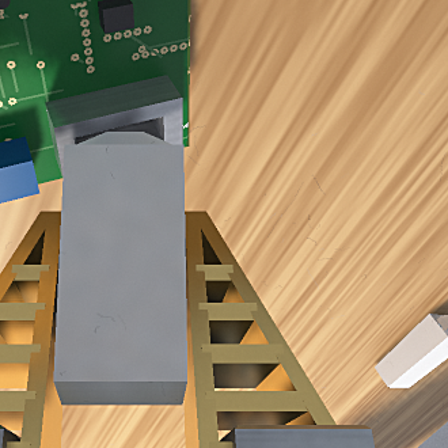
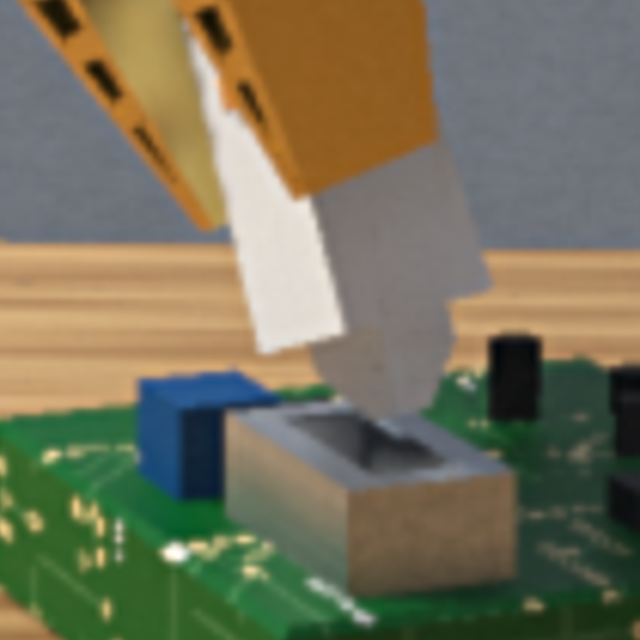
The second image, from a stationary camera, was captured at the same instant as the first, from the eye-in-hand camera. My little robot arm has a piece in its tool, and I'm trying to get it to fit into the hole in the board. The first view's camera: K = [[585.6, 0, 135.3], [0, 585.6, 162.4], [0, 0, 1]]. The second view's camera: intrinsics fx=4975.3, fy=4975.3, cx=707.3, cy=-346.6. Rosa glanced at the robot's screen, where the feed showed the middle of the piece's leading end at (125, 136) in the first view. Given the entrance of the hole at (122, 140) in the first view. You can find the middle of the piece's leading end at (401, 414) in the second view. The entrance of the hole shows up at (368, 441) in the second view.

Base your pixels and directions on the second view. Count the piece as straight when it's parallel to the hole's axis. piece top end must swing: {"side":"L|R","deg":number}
{"side":"R","deg":16}
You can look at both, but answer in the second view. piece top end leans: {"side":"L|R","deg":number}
{"side":"L","deg":16}
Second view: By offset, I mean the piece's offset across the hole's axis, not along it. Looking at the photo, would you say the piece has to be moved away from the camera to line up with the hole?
No
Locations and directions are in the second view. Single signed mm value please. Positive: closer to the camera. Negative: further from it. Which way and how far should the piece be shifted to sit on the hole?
0.9
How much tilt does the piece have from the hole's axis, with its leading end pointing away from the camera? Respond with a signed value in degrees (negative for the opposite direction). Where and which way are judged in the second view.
-13
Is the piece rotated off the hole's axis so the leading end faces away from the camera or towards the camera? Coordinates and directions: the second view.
towards
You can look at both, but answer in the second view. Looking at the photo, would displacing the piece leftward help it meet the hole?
Yes
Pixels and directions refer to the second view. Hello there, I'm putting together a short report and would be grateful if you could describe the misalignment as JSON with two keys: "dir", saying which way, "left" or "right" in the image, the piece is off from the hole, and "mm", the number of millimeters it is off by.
{"dir": "right", "mm": 2.6}
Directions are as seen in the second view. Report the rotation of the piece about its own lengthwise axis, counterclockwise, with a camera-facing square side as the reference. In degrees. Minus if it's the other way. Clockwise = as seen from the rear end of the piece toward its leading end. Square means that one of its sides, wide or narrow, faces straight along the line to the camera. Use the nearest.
20
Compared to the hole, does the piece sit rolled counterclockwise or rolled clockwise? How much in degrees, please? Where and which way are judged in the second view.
2 degrees clockwise
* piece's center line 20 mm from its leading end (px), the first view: (123, 224)
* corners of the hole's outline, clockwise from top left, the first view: (76, 138), (164, 117), (164, 142), (80, 164)
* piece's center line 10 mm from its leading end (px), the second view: (367, 292)
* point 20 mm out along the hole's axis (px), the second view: (371, 194)
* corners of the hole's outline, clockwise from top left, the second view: (287, 418), (361, 410), (452, 464), (374, 473)
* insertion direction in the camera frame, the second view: [-0.02, 0.99, 0.10]
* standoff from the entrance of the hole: 2.0 mm
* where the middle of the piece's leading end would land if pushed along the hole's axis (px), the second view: (400, 438)
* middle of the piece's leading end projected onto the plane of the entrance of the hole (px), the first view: (122, 130)
